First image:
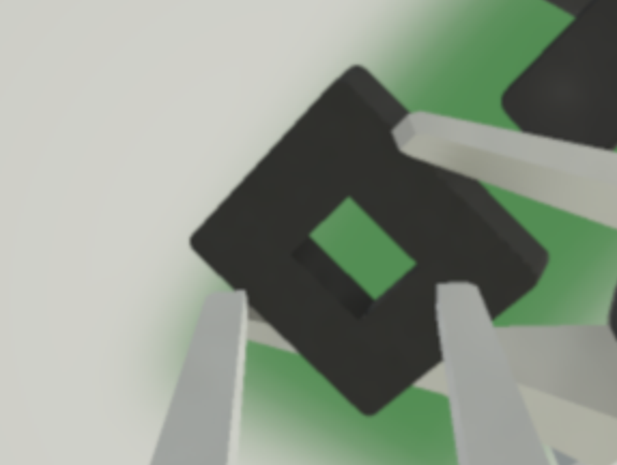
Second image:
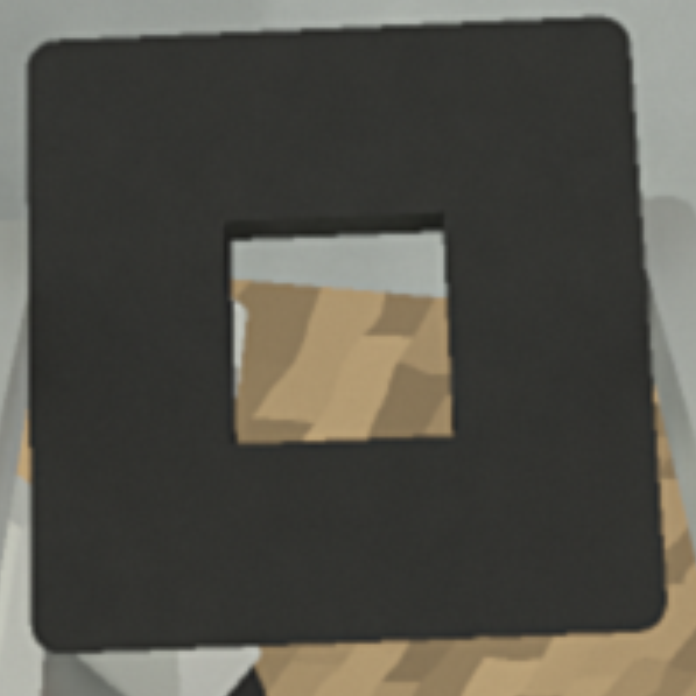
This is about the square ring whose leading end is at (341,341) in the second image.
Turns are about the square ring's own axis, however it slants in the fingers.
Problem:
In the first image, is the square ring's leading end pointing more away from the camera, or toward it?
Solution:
Toward
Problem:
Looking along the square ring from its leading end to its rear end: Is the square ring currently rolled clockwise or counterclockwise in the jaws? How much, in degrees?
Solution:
0°
